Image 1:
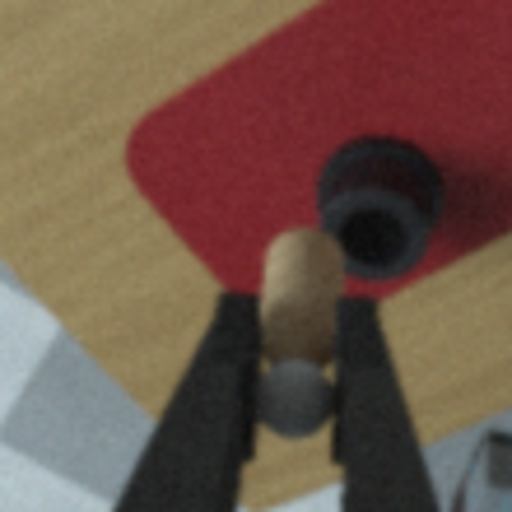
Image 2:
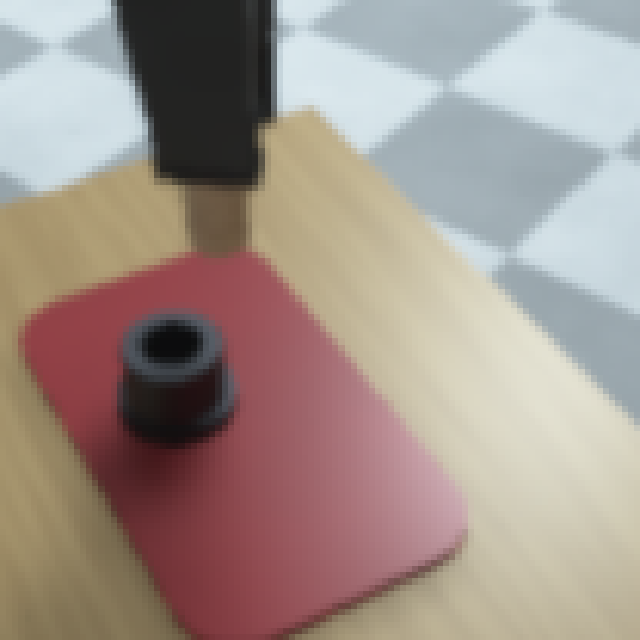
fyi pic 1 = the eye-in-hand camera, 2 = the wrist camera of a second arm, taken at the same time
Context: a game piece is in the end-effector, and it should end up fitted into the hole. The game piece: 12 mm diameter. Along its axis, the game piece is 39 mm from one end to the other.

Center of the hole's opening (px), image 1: [373, 237]
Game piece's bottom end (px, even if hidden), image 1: [306, 258]
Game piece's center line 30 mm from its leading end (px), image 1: [295, 383]
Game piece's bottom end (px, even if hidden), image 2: [219, 237]
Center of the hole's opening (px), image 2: [171, 343]
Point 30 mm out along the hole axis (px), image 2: [160, 221]
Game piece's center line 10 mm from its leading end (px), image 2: [215, 197]
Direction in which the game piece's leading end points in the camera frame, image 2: [0.03, 0.67, 0.74]
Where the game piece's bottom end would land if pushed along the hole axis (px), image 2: [223, 315]
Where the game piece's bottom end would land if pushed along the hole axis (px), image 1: [321, 193]
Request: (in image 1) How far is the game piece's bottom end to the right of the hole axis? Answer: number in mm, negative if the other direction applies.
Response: -10.3
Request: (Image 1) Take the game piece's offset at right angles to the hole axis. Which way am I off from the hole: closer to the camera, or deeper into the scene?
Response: Closer to the camera.
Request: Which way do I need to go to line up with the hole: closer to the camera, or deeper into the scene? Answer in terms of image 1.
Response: Deeper into the scene.
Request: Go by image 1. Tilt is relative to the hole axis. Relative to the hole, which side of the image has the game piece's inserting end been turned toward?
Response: Left
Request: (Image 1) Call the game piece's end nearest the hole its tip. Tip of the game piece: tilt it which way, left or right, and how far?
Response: 5° to the right
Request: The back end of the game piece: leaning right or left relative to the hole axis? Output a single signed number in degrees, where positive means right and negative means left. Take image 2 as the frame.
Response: -1
